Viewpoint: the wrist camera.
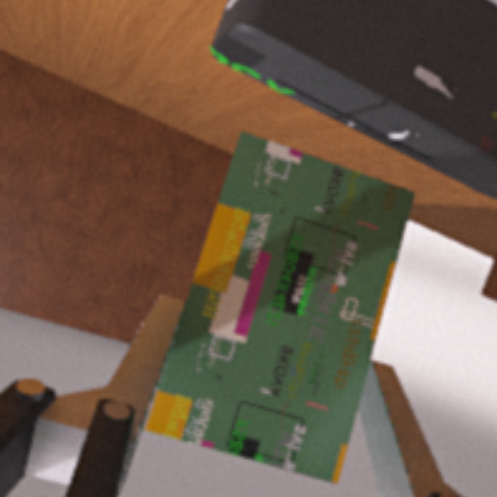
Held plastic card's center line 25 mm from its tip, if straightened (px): (299, 243)
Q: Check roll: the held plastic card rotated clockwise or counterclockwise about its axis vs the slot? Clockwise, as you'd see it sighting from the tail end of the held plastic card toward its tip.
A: Counterclockwise
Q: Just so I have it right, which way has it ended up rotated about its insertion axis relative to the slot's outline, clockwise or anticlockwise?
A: Anticlockwise
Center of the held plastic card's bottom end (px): (330, 162)
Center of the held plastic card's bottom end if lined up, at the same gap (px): (341, 168)
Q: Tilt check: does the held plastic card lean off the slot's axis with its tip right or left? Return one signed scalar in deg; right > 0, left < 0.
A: -4
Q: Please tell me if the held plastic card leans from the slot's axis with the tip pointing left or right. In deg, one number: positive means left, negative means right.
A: +4
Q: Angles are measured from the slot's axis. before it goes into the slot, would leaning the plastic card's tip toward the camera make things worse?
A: no
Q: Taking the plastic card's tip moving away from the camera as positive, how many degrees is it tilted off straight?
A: 10°
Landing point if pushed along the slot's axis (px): (347, 114)
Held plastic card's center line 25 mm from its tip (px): (306, 243)
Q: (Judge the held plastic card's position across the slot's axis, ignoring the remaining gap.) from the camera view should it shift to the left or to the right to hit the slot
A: to the right
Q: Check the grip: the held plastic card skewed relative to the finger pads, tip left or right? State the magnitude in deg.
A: 0 degrees
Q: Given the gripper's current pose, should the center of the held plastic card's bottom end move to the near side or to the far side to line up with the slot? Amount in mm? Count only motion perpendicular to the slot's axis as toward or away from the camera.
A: Hard to tell from this view: somewhere between 1.0 mm to the far side and 12.0 mm to the far side. I'd look again from closer, or from another side.
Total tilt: 10 degrees
